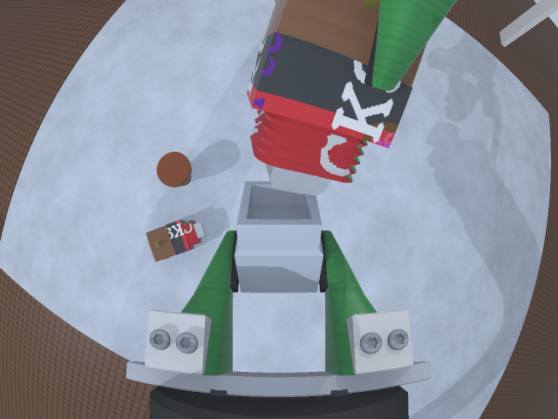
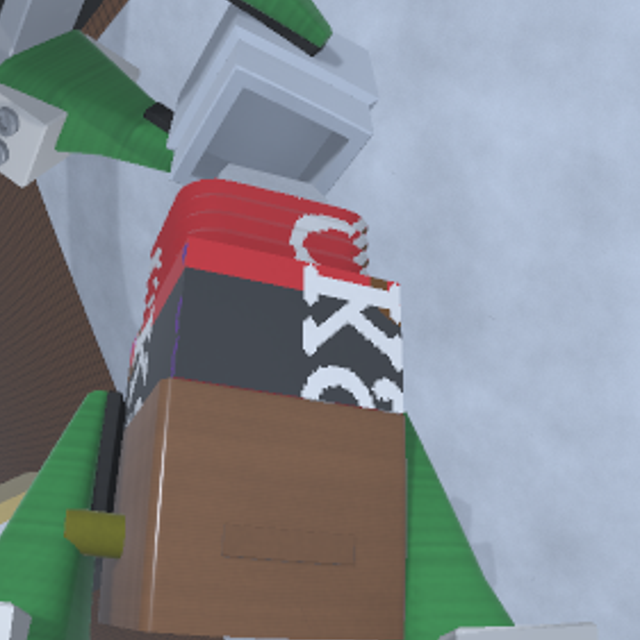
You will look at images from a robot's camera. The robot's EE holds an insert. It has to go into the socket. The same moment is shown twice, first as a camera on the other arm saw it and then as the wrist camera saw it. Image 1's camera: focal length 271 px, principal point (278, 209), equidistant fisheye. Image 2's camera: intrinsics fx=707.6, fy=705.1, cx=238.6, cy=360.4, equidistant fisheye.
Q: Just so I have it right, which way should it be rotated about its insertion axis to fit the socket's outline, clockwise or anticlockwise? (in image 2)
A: Clockwise
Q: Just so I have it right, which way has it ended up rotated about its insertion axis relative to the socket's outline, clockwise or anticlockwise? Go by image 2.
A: Anticlockwise
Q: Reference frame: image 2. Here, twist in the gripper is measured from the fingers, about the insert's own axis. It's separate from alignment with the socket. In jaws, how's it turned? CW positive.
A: +18°
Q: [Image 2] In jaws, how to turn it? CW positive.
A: -18°
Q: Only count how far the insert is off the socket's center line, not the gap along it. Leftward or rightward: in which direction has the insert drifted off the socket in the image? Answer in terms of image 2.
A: Leftward
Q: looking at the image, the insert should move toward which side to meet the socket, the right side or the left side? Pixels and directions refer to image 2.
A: the right side
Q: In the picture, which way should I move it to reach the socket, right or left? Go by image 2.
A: right
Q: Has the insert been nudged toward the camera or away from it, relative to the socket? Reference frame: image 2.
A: Away from it
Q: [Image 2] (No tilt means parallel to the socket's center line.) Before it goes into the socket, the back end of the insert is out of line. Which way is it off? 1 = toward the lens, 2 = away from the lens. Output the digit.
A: 2
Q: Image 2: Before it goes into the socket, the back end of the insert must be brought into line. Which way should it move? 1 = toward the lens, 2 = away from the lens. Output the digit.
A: 1
